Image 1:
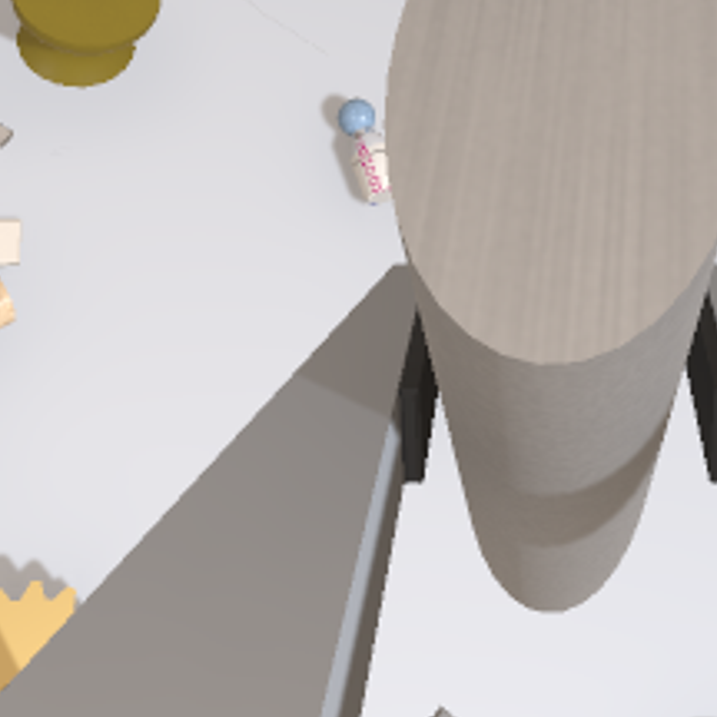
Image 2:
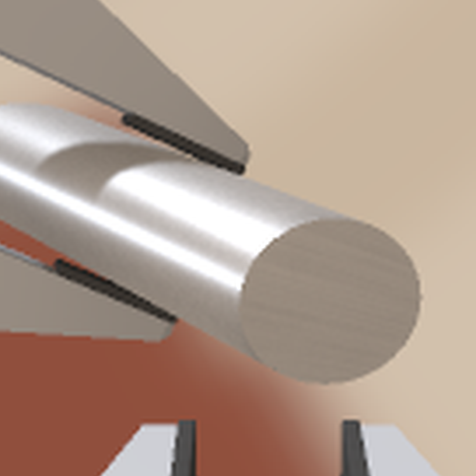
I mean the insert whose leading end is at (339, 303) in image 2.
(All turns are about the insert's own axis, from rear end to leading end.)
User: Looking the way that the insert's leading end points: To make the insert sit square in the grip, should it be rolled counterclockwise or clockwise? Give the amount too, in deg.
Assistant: counterclockwise, 5.4 degrees
